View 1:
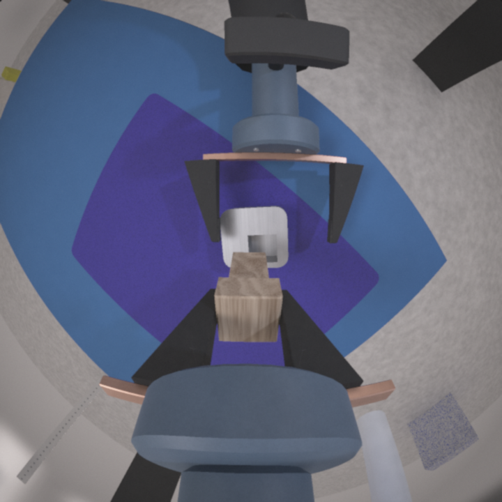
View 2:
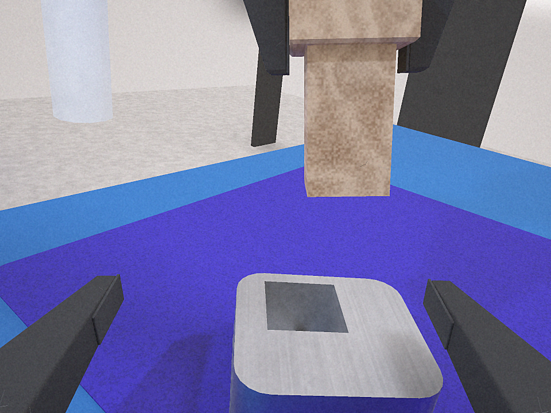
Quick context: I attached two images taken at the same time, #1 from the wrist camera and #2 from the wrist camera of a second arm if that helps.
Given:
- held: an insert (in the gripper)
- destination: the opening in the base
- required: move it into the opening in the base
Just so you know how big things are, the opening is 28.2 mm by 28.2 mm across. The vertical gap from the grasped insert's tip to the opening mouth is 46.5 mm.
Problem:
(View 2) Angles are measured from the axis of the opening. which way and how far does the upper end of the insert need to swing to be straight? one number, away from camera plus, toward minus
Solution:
-10°

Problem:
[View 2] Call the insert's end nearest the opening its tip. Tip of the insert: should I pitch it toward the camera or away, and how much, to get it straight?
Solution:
Away, 10°

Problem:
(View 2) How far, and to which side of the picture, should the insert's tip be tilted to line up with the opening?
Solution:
9° to the left

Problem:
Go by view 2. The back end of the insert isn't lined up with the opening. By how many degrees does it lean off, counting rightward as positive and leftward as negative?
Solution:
-9°

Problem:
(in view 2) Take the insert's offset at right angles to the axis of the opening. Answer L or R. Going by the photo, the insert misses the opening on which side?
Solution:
R

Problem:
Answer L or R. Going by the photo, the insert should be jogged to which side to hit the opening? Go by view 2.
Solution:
L

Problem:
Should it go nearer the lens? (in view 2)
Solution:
Yes

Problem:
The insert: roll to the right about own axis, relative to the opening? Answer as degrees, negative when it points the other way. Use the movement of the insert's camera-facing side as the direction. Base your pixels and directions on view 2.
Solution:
-5

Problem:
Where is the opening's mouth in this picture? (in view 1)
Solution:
[262, 248]

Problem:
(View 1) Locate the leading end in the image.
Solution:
[249, 266]

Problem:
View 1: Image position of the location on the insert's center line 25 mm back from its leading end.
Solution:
[248, 284]

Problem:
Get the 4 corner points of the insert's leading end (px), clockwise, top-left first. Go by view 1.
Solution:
[233, 252], [265, 252], [264, 280], [233, 279]

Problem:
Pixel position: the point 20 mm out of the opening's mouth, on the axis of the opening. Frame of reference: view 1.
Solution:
[261, 254]

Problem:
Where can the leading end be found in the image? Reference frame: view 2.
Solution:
[343, 188]

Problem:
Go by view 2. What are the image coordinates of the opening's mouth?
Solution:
[303, 305]

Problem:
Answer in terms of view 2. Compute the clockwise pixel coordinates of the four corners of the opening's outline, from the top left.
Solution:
[264, 281], [333, 284], [348, 332], [267, 329]

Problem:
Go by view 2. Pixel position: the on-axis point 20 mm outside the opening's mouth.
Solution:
[311, 259]

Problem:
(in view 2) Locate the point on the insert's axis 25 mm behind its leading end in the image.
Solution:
[344, 111]

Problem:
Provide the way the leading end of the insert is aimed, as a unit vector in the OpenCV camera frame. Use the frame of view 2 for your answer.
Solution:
[0.02, 0.97, 0.24]

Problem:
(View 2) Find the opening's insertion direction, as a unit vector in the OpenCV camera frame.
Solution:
[-0.11, 0.90, 0.42]

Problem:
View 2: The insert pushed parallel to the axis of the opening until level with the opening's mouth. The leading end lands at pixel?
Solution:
[322, 301]

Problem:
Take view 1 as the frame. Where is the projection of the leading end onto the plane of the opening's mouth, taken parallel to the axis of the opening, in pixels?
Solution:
[255, 252]

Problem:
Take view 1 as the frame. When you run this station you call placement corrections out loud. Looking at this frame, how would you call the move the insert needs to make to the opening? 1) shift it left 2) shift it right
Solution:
2
